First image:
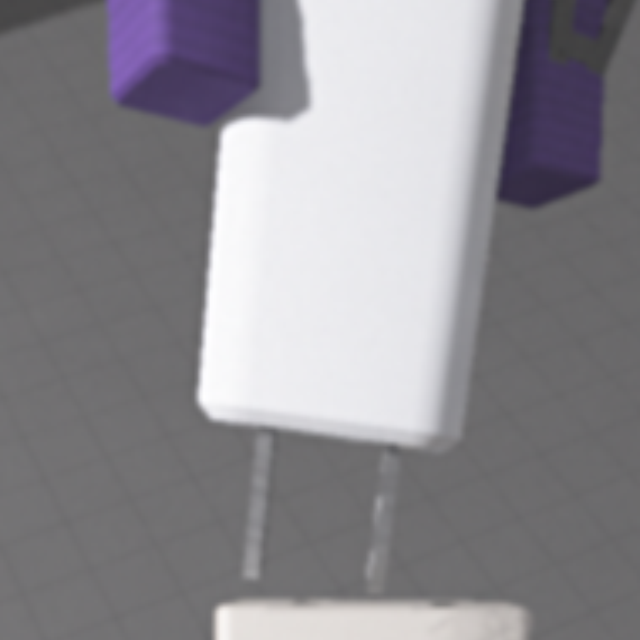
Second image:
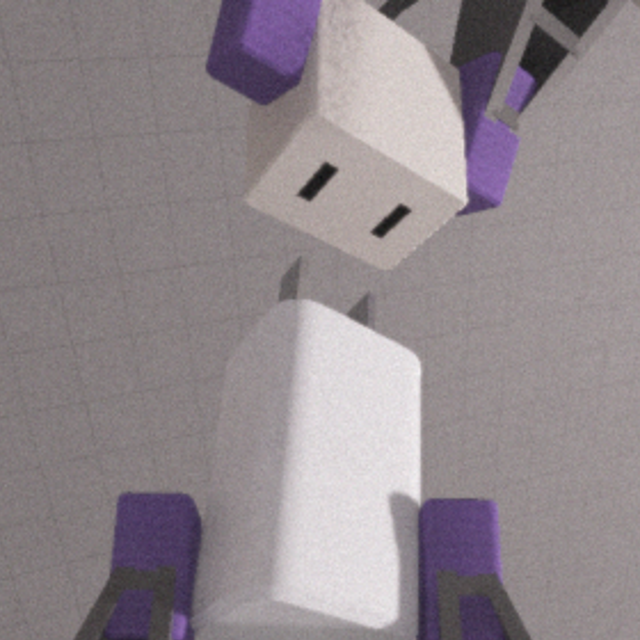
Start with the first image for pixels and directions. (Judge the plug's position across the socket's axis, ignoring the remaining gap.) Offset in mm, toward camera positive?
-15.7 mm

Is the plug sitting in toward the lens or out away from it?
out

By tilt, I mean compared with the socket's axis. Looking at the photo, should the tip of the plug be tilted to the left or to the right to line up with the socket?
To the right.

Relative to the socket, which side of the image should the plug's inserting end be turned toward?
Right

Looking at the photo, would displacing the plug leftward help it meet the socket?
No

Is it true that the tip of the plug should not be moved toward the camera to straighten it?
No
